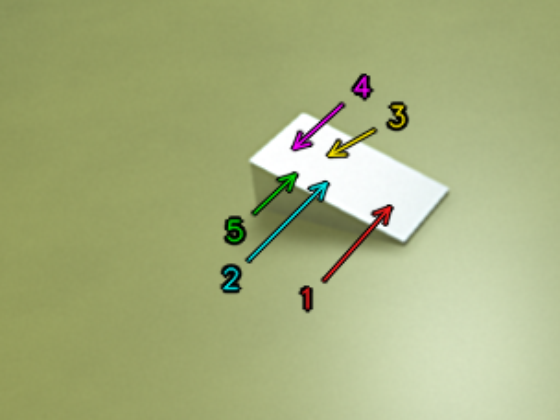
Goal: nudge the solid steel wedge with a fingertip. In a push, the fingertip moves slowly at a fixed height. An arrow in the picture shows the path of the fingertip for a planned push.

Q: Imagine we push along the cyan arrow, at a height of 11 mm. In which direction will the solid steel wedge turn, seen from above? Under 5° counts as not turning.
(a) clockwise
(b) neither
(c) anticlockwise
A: b
